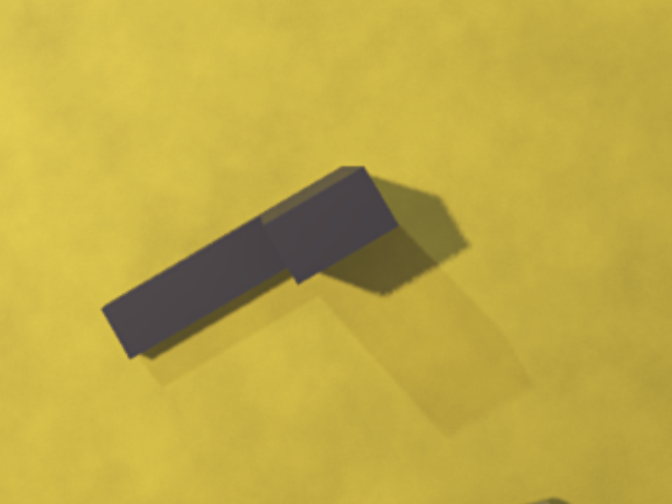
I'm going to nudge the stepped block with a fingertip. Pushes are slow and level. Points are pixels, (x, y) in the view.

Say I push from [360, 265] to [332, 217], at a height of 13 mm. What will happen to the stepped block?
It slides, and turns counterclockwise by about 15° (seen from above).
